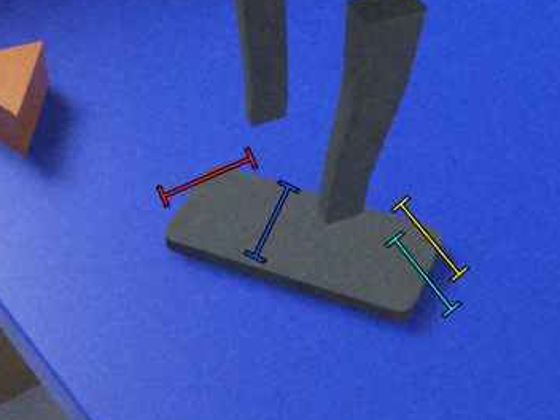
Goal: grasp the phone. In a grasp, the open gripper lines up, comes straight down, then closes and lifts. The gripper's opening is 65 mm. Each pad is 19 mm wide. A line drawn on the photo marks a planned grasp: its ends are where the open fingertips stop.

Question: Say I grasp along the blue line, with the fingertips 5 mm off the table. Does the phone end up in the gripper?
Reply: No.
